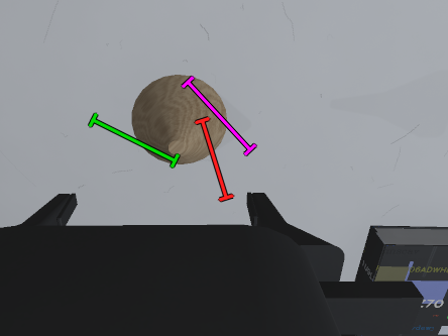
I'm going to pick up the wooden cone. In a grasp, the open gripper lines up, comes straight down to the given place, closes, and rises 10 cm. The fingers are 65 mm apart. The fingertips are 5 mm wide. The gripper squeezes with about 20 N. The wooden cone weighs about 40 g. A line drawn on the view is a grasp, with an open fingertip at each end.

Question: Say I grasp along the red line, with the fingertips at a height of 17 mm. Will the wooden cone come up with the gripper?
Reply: No
